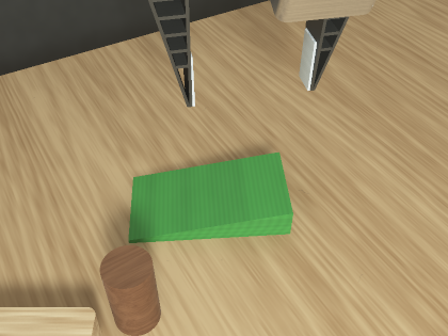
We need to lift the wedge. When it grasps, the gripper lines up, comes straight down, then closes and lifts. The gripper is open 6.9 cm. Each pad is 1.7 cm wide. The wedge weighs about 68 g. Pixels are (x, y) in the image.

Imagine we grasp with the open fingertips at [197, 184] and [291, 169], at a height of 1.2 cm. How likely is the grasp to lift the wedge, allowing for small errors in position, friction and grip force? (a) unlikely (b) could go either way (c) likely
a
